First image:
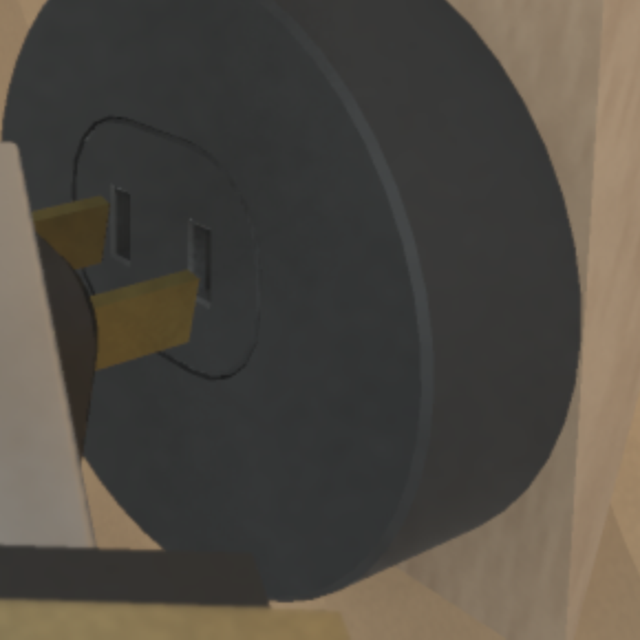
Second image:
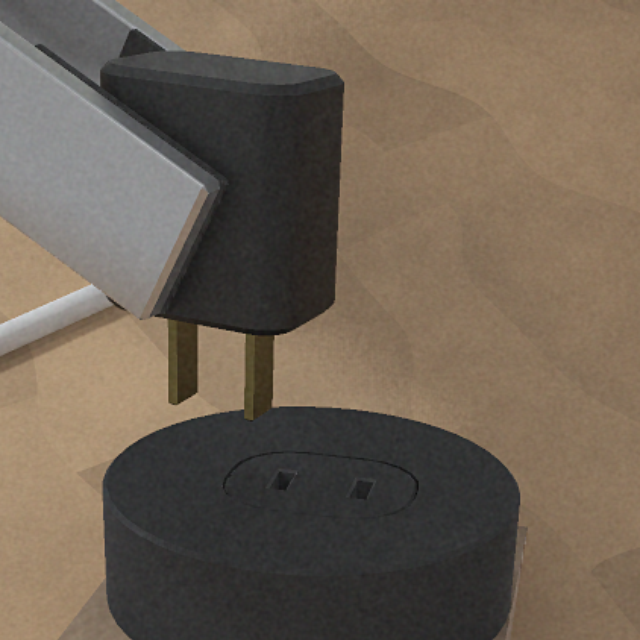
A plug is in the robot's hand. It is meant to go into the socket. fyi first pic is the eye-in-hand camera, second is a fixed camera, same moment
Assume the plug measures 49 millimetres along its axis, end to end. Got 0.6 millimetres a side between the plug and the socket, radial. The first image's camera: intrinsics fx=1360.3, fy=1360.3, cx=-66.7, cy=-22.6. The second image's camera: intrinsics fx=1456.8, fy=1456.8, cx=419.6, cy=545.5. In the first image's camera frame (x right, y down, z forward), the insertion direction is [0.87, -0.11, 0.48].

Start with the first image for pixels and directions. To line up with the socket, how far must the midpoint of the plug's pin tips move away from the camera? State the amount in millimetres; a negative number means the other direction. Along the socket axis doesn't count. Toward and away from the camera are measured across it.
+16
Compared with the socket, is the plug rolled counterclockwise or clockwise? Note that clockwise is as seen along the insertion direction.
clockwise
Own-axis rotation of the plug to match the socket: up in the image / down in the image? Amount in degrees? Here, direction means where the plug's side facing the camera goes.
13° up
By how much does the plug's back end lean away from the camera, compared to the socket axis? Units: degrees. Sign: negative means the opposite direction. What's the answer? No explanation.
+1
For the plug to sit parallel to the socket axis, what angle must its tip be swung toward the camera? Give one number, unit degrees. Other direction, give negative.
-1
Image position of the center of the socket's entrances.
(157, 243)
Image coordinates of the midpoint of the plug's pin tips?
(146, 265)
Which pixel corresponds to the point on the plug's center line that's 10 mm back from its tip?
(51, 290)
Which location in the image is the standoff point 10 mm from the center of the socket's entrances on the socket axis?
(77, 264)
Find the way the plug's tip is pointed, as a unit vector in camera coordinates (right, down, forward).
[0.87, -0.12, 0.47]
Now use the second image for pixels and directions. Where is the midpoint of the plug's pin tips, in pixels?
(220, 407)
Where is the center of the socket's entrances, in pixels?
(321, 483)
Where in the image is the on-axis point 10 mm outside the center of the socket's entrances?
(323, 424)
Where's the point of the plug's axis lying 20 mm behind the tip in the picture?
(221, 277)
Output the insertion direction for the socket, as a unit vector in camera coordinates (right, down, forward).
[-0.06, 0.90, 0.43]
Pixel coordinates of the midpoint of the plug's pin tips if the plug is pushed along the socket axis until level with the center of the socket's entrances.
(220, 487)
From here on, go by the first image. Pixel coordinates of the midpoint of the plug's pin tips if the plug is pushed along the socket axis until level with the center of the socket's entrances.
(258, 234)
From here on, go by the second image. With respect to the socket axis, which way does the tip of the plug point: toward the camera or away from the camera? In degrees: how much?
0°
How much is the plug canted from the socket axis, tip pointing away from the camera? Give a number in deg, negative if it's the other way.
0
